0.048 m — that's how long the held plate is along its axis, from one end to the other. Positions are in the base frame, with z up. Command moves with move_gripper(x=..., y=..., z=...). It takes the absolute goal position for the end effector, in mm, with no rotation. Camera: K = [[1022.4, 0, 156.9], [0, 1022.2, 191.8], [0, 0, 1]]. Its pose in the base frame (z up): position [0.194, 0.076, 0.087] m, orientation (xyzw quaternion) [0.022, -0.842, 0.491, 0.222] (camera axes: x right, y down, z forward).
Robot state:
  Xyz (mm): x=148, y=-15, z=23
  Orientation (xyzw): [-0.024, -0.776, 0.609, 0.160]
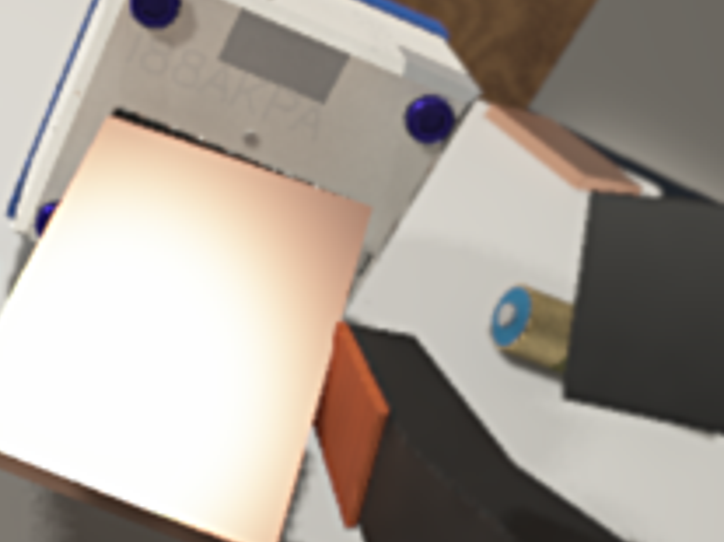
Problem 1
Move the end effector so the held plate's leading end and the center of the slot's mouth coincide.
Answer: move_gripper(x=145, y=-21, z=20)
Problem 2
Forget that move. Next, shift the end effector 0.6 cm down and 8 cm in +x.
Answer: move_gripper(x=228, y=-15, z=17)
